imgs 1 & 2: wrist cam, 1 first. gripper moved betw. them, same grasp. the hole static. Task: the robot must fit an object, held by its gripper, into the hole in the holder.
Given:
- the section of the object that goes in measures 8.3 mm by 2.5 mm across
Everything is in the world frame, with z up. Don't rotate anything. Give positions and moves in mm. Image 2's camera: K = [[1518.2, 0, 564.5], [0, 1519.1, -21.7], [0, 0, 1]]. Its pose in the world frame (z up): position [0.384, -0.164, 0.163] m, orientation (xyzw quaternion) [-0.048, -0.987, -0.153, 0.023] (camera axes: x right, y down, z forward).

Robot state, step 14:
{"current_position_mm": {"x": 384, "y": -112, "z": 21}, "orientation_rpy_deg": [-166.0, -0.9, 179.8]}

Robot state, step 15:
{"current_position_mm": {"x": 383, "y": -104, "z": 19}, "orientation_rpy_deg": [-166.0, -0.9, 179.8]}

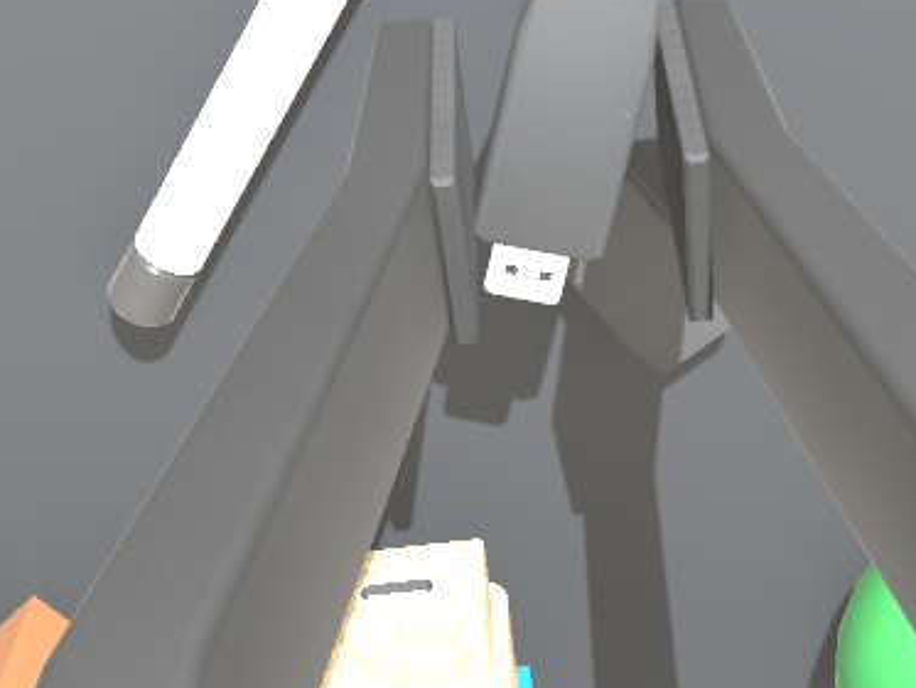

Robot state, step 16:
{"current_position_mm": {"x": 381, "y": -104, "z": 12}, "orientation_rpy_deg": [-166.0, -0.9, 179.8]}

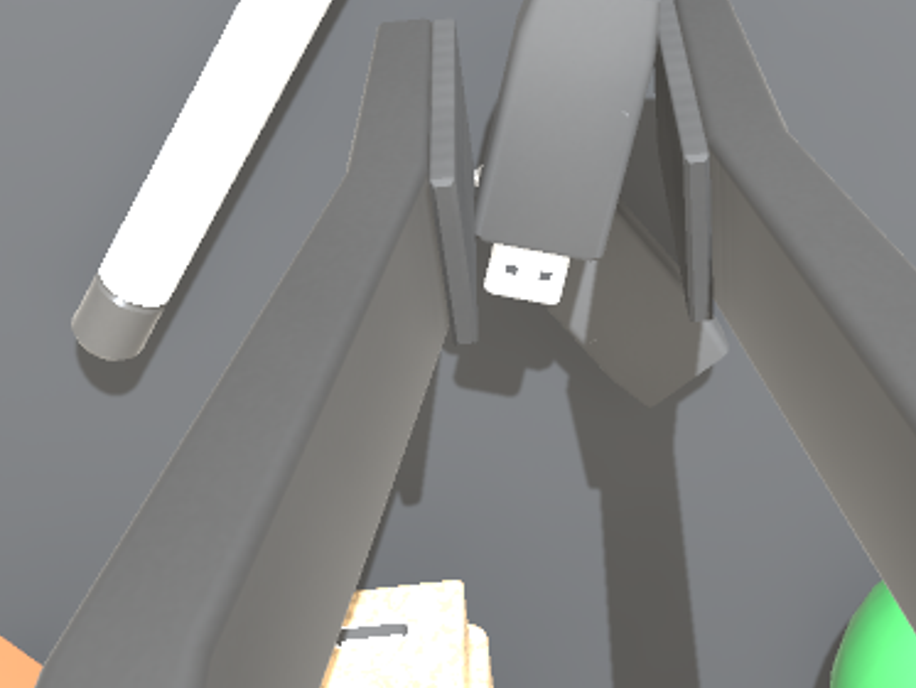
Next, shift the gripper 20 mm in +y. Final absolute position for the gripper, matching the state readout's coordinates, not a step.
{"x": 381, "y": -84, "z": 12}
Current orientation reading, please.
[-166.0, -0.9, 179.8]
